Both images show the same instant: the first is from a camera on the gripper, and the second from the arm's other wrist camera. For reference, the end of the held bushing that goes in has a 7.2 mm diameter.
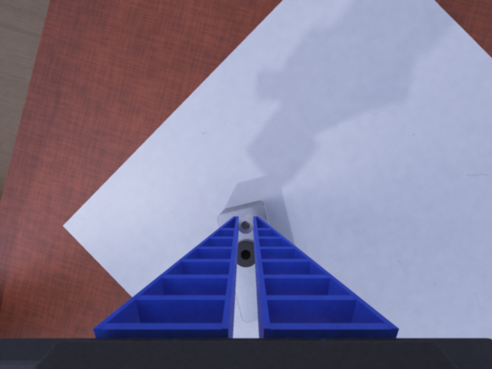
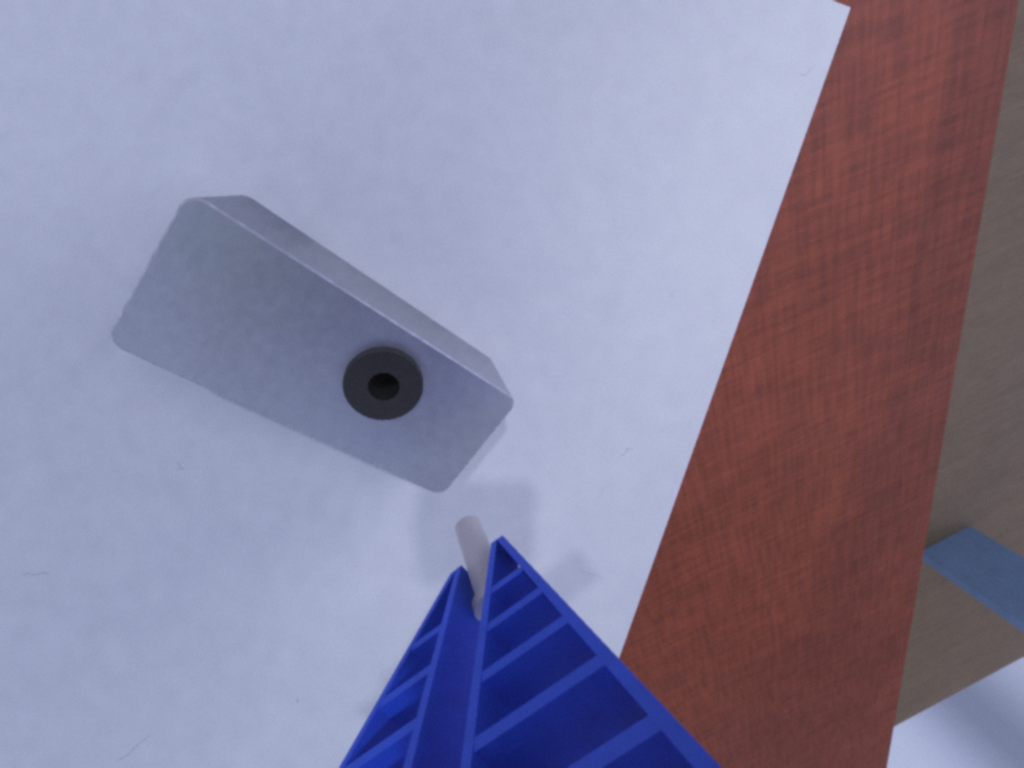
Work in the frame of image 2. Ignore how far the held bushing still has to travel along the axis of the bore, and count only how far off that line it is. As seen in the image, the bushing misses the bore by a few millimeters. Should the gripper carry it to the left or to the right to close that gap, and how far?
To the left, 18.3 mm

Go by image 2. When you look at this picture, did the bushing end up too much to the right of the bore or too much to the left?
right

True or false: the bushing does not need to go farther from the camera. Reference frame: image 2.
True

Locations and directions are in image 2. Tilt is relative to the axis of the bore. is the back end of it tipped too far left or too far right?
right

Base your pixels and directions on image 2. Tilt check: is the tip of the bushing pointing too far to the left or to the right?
left

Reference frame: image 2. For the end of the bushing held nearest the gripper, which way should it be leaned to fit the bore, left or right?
left
